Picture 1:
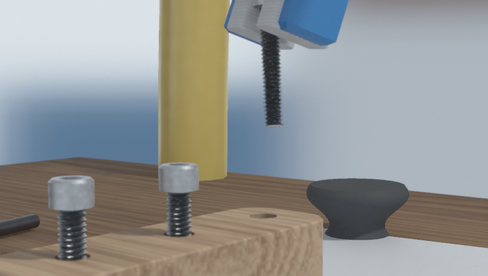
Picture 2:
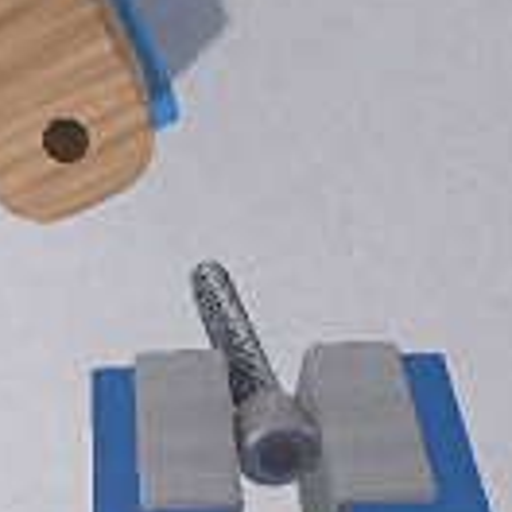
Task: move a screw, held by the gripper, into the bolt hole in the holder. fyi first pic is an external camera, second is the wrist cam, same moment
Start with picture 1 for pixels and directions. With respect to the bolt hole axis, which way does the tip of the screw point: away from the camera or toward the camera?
toward
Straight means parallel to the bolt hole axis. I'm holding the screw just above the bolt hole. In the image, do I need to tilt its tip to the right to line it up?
No
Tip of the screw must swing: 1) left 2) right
1
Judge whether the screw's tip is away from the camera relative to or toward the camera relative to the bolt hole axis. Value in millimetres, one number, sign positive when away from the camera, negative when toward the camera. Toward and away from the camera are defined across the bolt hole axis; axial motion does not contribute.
24.4
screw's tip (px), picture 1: (273, 126)
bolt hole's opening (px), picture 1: (263, 215)
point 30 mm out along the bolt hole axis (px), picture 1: (263, 101)
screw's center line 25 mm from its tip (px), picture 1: (270, 40)
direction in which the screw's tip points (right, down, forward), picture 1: [0.04, 1.00, 0.00]
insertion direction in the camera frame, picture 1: [0.00, 1.00, 0.08]
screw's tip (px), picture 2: (208, 278)
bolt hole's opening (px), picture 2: (65, 140)
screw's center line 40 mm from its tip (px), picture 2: (280, 454)
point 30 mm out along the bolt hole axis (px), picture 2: (59, 223)
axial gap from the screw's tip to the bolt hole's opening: 21.6 mm
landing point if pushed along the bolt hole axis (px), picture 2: (194, 215)
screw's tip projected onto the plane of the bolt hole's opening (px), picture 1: (273, 201)
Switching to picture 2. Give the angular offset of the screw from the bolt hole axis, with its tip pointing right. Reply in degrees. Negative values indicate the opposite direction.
-5
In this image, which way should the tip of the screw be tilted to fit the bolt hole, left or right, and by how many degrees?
Right, 5 degrees
